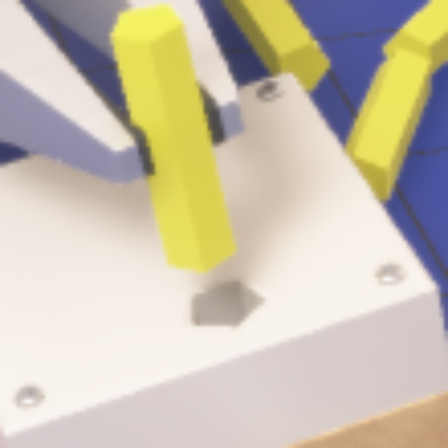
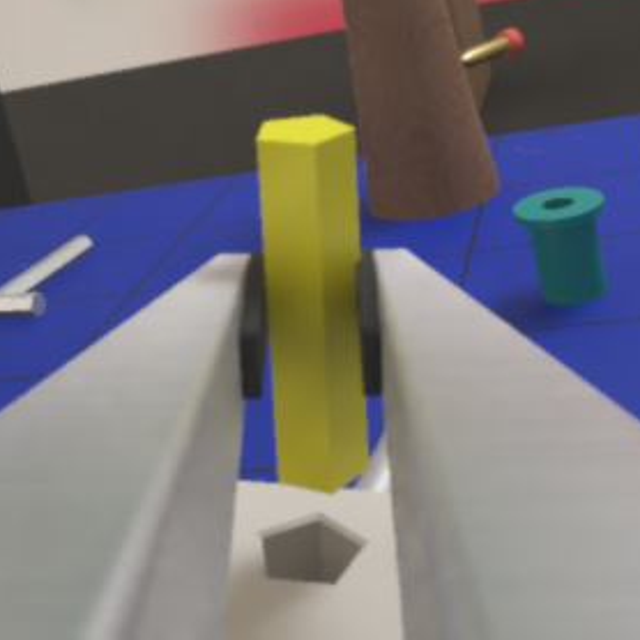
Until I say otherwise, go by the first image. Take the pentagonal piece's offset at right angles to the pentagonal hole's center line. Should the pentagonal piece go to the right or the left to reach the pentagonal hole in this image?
The right
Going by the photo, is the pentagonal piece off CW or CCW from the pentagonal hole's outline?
It's off 12° CW.
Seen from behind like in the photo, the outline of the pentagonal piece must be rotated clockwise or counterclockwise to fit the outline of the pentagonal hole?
counterclockwise
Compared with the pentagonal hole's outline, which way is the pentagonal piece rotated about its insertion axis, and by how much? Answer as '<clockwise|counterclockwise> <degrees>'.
clockwise 12
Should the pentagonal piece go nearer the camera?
No
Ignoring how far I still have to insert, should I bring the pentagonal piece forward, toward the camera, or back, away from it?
I should bring it back.
